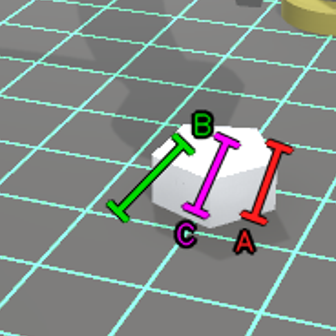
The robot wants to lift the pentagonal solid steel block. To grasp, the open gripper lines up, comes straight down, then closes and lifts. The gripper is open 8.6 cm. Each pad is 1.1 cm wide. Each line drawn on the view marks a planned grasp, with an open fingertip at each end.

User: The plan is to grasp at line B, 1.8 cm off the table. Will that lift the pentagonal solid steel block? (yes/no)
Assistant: no
